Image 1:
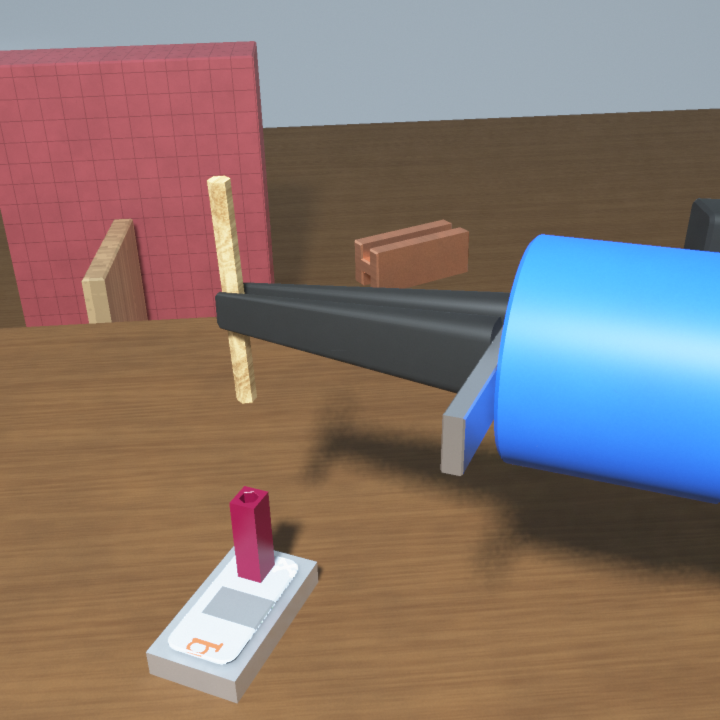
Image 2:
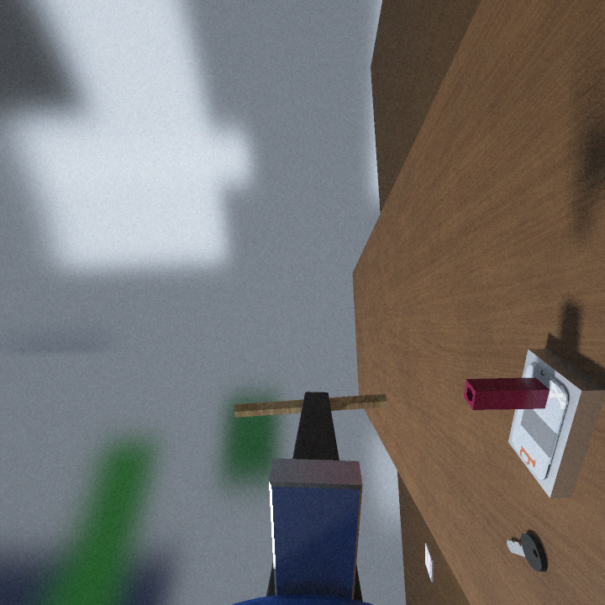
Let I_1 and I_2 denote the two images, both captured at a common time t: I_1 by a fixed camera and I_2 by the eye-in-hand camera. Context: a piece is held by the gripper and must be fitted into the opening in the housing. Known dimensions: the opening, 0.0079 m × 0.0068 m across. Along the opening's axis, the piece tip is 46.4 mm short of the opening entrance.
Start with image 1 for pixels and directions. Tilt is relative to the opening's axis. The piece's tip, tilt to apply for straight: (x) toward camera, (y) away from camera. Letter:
x
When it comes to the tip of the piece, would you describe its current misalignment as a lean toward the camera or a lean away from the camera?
Away
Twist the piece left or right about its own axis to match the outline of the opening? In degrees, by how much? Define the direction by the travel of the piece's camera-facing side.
left, 1 deg
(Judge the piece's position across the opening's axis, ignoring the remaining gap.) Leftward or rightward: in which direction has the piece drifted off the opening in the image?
Rightward
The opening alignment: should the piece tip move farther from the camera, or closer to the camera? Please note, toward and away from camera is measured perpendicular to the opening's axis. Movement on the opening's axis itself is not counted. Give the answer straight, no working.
farther
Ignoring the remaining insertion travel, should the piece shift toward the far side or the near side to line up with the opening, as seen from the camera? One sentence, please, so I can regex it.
It should shift toward the far side.
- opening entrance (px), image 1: (248, 497)
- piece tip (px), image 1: (247, 398)
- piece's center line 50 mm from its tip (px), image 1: (231, 276)
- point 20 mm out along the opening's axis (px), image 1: (244, 455)
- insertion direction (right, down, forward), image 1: [0.03, 0.89, 0.46]
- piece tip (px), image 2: (386, 400)
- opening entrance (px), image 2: (469, 394)
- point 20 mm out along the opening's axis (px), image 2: (432, 394)
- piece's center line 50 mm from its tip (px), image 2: (296, 406)
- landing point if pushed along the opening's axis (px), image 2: (472, 398)
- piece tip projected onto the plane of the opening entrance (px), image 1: (256, 499)
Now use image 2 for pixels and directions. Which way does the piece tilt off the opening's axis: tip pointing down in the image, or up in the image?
up
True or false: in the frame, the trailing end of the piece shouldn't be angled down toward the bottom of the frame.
True
